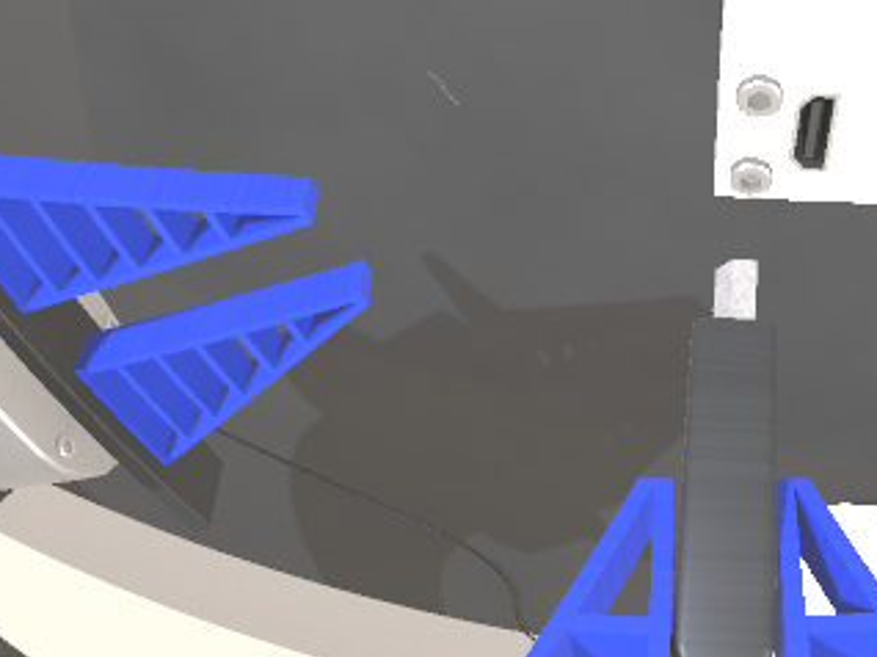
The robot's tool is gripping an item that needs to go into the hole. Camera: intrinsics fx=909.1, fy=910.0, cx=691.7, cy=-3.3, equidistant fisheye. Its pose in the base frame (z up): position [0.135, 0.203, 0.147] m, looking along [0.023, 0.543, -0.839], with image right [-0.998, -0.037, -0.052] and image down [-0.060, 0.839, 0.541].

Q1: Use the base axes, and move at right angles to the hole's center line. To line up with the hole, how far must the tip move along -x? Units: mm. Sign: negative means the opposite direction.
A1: 11.6
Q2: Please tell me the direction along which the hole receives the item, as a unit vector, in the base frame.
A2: [0.00, 0.00, -1.00]
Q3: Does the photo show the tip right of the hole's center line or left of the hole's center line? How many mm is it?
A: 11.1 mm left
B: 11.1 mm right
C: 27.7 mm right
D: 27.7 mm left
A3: A
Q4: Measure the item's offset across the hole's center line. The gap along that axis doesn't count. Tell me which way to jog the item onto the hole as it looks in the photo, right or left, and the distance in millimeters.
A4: Right, 11.1 millimeters
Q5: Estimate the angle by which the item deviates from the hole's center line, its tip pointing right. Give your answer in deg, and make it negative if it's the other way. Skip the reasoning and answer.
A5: 0
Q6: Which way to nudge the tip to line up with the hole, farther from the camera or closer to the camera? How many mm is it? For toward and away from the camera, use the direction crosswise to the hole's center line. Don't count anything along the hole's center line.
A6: farther, 5.2 mm
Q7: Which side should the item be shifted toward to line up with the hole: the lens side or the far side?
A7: the far side
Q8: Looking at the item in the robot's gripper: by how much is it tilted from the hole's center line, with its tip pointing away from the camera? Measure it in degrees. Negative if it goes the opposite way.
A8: -3
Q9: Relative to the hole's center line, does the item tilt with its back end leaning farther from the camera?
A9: yes
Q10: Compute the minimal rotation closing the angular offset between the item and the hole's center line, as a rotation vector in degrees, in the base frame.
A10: [3, 0, 0]
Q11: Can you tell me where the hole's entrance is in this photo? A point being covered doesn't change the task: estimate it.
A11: (813, 133)
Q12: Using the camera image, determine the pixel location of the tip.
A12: (733, 293)
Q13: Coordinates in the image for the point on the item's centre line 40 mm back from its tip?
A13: (720, 620)
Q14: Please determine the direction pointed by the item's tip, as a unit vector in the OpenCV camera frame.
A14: [0.06, -0.58, 0.81]
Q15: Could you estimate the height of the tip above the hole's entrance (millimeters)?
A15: 34.3 mm
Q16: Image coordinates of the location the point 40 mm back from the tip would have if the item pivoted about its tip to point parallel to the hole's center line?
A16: (722, 615)
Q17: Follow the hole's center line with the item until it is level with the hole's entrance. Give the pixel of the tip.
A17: (737, 109)
